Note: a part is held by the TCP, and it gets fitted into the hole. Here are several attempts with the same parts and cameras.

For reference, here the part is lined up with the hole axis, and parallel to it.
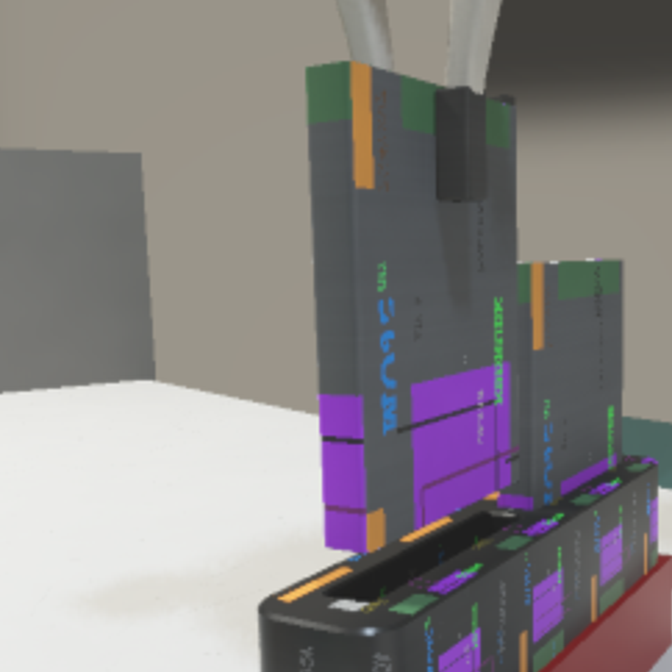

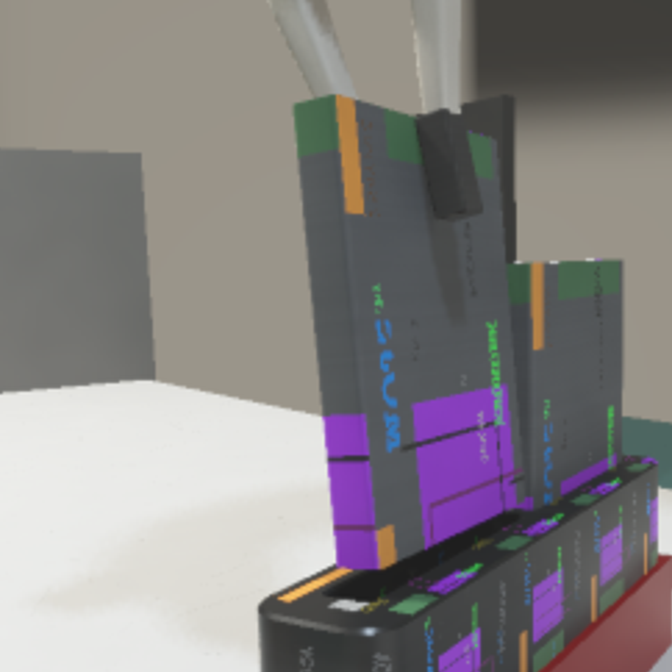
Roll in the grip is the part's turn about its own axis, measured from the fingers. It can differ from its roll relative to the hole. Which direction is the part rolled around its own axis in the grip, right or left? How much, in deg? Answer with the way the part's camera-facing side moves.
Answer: 0°

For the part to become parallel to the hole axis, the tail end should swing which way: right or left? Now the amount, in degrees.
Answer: 4° right

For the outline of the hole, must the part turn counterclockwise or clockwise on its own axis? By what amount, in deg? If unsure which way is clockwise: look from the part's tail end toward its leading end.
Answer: 1° clockwise

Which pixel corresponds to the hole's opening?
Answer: (434, 550)

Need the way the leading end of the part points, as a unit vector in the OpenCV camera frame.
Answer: [0.09, 0.99, 0.08]

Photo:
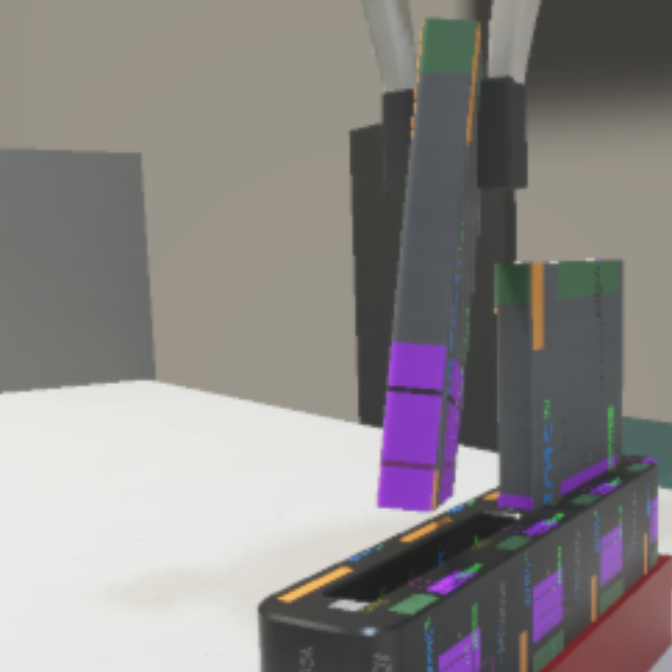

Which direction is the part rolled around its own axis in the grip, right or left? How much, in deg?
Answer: 24° right

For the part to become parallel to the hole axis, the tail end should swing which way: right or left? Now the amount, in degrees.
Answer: 7° left

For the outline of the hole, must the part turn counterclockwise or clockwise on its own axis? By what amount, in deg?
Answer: 24° clockwise

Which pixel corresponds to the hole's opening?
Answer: (434, 550)

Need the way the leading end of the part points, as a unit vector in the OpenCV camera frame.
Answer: [-0.10, 1.00, -0.02]

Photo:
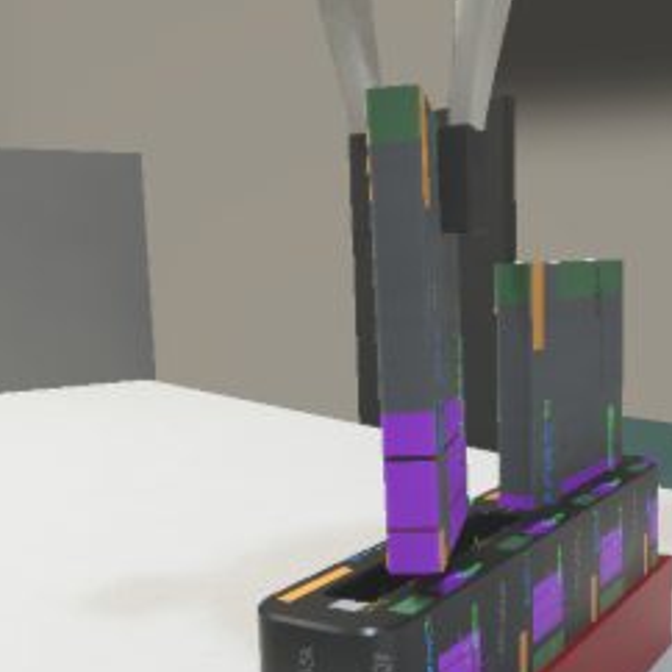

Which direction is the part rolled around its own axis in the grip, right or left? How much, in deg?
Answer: 22° right

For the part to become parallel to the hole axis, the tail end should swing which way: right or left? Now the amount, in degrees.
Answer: 1° right

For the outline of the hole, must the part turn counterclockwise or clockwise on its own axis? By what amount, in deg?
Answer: 23° clockwise

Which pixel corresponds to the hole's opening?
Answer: (434, 550)

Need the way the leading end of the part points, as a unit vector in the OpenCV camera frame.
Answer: [0.05, 1.00, 0.07]

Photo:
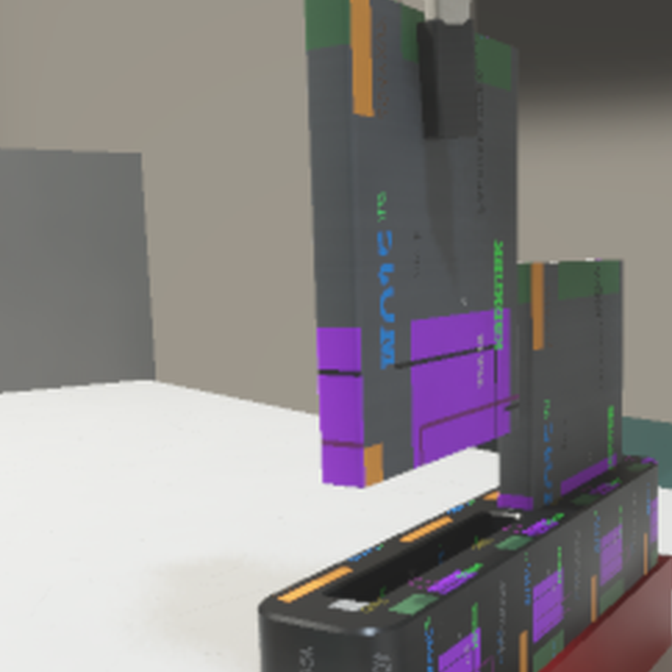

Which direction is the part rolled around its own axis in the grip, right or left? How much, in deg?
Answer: 32° right

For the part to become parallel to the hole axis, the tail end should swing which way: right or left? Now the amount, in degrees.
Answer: 0°

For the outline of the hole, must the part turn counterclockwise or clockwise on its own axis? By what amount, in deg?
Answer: 0°

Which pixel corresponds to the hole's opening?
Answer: (434, 550)

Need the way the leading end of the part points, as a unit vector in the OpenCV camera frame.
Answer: [0.03, 0.99, 0.16]

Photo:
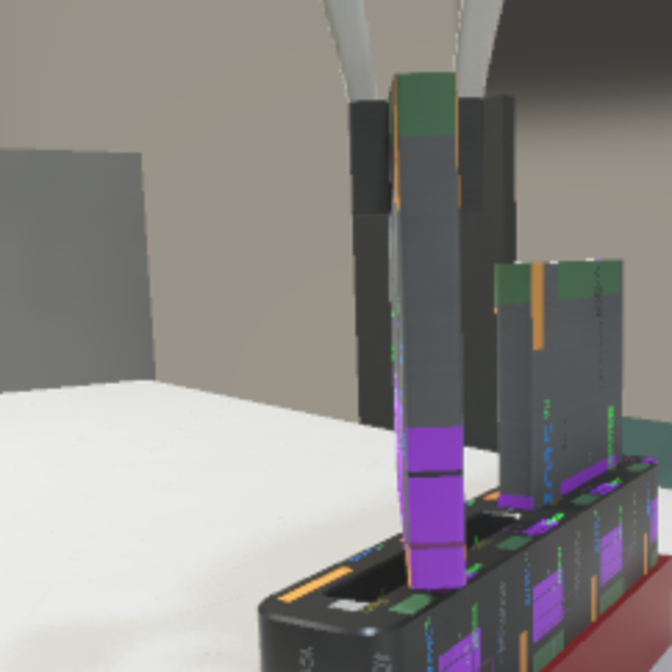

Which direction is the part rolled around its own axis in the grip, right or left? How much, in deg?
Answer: 1° right

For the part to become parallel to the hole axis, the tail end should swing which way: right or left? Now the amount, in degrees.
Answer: 0°

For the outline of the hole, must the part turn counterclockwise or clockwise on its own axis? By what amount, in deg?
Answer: 33° clockwise

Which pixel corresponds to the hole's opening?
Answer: (434, 550)

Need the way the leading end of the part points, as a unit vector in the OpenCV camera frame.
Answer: [0.03, 0.98, 0.21]

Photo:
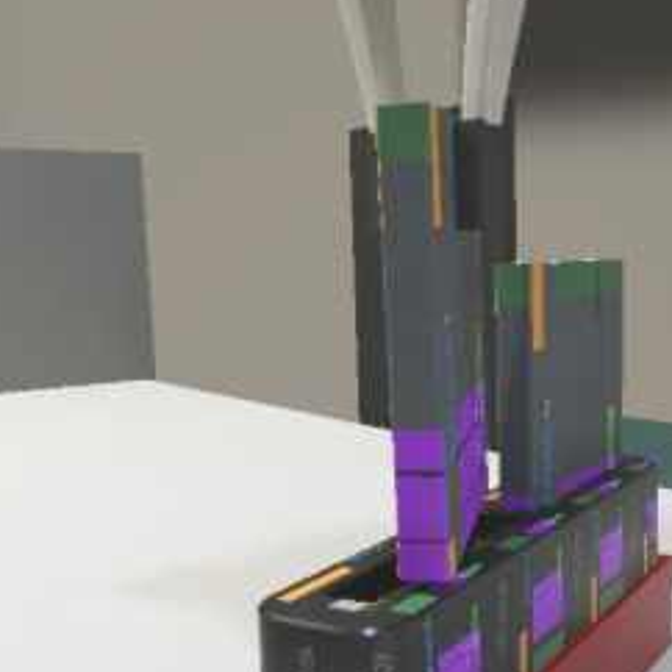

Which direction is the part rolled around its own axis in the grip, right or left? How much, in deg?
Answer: 31° right

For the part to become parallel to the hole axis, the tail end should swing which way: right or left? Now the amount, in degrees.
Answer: 1° right

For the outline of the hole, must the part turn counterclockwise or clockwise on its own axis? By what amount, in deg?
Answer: 20° clockwise

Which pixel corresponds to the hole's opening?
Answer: (434, 550)

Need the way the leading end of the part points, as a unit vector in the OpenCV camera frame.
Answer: [0.05, 0.98, 0.19]

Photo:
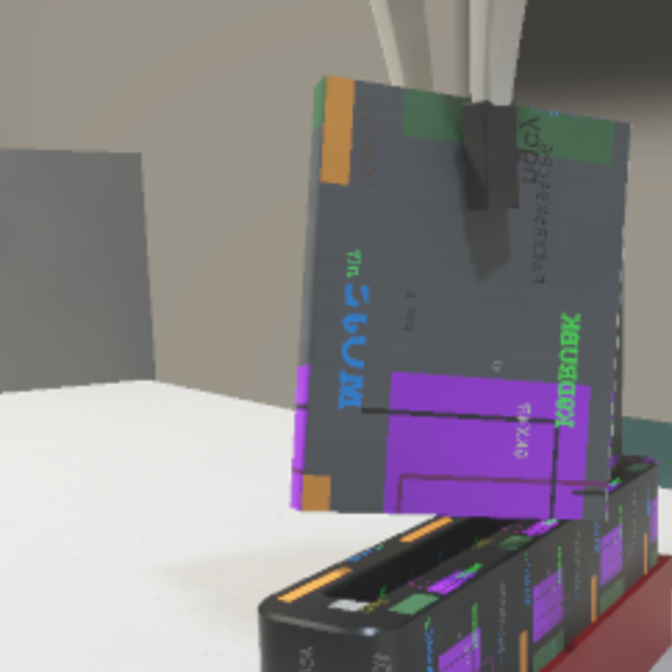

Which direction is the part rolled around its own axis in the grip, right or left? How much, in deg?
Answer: 20° left

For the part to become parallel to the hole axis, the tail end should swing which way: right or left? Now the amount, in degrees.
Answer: 5° left

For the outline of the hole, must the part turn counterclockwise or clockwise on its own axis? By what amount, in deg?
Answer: 42° counterclockwise

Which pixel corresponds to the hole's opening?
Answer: (434, 550)

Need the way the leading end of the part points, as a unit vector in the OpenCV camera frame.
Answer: [-0.06, 1.00, 0.01]
